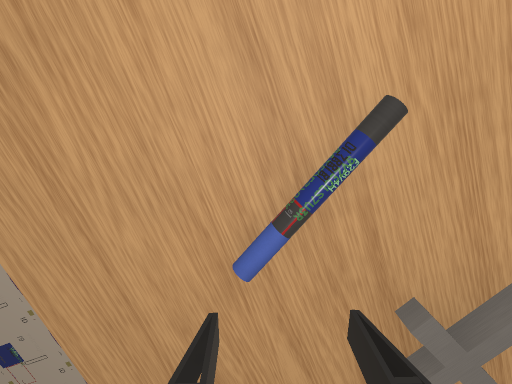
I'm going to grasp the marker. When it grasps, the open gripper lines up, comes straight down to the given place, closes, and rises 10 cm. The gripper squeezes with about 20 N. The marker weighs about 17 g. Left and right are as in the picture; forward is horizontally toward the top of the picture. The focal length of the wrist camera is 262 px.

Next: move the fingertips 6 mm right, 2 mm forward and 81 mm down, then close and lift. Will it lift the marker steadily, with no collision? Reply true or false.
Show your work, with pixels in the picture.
Open fingertips: (241, 230) and (313, 229)
Their height above the table: 3 mm
Way in: clear.
The fingers overlap it by 13 mm from their tips.
Width at the pads: 31 mm
Once gripped, the pads press on it head-on.
Weight: about 17 g
Center of mass: (312, 195), 32 mm horizontally from the middle of where it's gripped
The pads can hold that.
Answer: true

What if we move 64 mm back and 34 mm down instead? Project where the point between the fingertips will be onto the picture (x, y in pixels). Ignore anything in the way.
(272, 373)

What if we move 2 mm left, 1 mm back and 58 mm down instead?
(268, 251)

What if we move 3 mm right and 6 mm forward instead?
(292, 313)

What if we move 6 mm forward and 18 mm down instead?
(278, 282)
